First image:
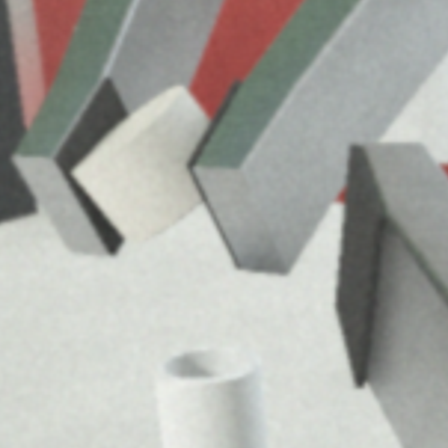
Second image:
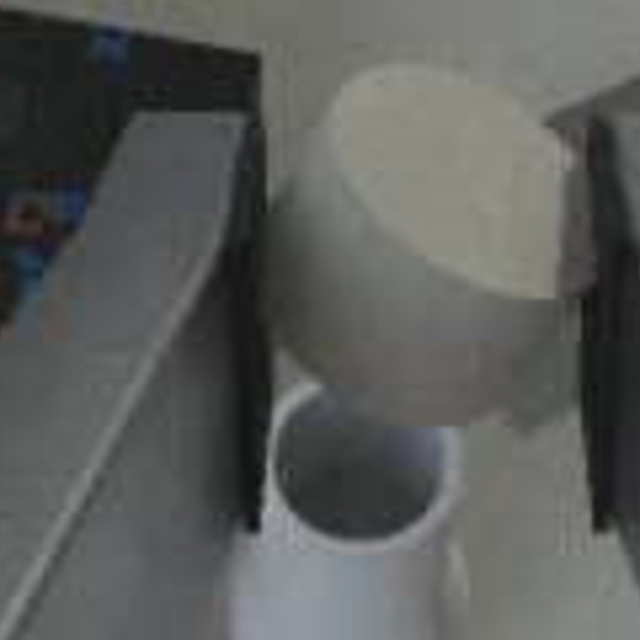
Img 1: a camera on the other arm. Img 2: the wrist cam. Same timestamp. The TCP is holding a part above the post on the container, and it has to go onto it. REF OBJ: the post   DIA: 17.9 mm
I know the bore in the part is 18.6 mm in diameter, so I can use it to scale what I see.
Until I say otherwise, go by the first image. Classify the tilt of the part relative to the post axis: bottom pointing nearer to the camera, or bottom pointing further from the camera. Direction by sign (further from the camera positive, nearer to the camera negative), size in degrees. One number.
2
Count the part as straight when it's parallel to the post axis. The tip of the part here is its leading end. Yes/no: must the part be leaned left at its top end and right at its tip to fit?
no
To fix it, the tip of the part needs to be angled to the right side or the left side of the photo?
It needs to be angled to the left side.
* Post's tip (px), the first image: (206, 363)
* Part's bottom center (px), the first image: (183, 199)
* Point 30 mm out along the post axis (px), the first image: (186, 187)
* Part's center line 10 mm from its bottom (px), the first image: (144, 151)
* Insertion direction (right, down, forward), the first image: [0.13, 0.96, 0.25]
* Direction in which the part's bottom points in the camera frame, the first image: [0.62, 0.76, 0.21]
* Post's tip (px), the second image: (359, 460)
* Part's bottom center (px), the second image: (380, 311)
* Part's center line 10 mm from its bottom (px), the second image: (443, 220)
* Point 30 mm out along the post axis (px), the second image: (369, 298)
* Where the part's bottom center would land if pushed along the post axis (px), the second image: (369, 461)
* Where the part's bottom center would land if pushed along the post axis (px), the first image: (202, 362)
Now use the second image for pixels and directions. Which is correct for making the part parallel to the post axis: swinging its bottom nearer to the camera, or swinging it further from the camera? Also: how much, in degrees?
21° further
